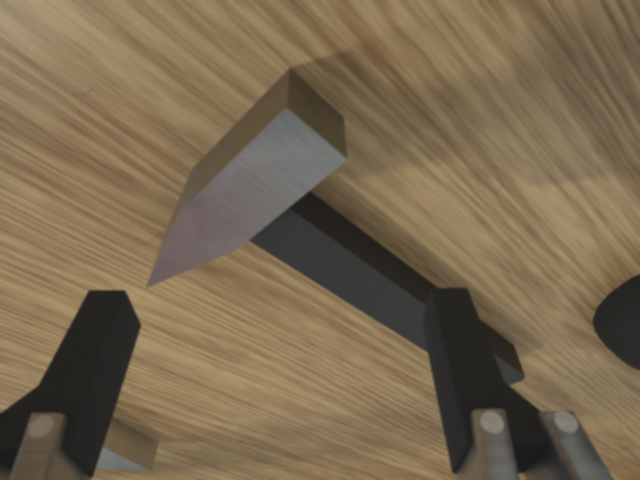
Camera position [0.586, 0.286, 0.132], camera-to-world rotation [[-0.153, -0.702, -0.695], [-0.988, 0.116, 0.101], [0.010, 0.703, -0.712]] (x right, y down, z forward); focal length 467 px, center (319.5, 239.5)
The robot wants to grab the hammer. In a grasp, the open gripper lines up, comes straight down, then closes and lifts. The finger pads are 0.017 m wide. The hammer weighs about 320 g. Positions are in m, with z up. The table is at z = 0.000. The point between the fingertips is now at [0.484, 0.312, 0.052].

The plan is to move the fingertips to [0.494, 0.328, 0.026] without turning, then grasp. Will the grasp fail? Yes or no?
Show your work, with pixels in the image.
Open fingertips: [95, 226] and [360, 224]
Their height above the table: 0.026 m
Way in: clear.
Between the pads: nothing. They close 0.003 m short of it.
Answer: Yes
